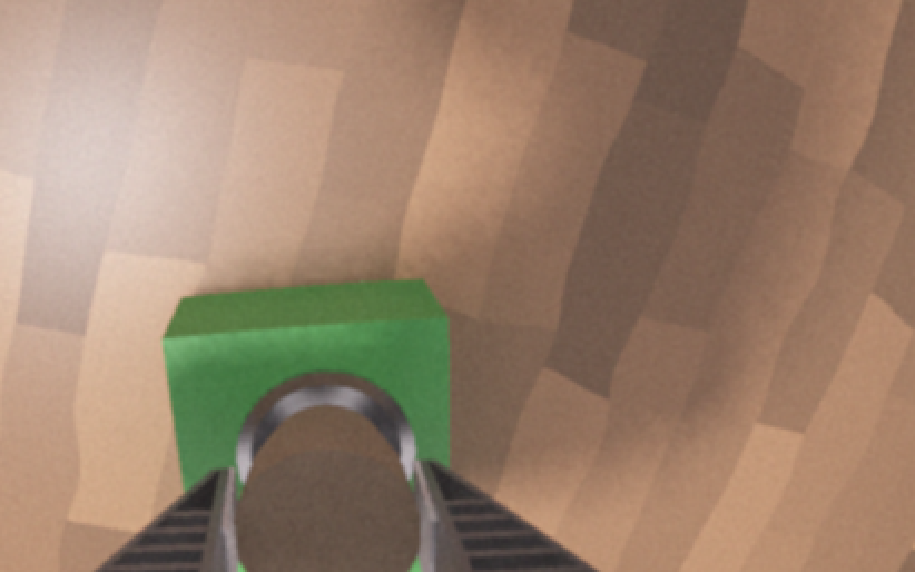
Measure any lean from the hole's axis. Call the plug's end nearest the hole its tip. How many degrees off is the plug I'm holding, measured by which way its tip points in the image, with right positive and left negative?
2°
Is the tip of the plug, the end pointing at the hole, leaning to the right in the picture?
Yes
